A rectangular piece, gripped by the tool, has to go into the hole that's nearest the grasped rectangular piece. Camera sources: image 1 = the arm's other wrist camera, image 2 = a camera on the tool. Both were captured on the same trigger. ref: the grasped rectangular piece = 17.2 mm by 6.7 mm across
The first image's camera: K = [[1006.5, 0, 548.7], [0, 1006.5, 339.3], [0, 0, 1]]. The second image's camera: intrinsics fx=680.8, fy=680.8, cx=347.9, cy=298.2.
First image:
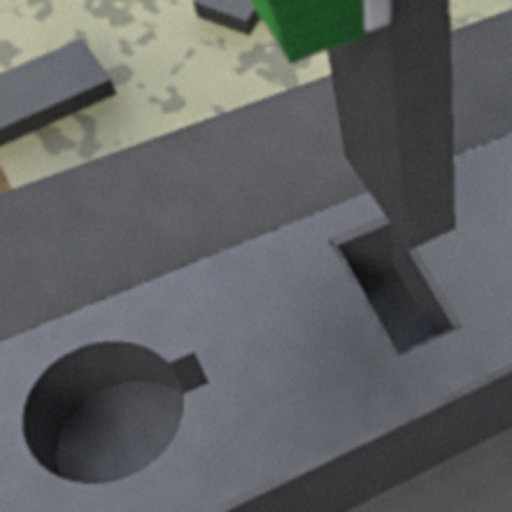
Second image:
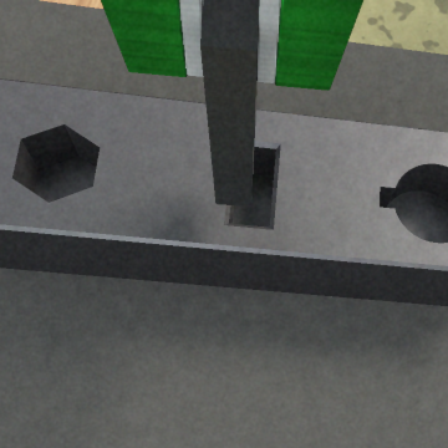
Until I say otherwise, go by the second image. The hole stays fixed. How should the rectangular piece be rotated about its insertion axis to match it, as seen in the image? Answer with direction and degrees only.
clockwise 2 degrees
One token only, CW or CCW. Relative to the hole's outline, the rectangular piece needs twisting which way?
CW
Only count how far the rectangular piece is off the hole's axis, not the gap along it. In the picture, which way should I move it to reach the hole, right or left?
right
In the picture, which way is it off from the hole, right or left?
left
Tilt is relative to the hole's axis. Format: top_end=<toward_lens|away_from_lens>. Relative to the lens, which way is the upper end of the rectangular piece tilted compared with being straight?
top_end=toward_lens
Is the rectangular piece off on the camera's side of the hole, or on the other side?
the camera's side
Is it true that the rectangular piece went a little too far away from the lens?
No
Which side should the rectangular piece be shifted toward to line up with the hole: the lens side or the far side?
the far side
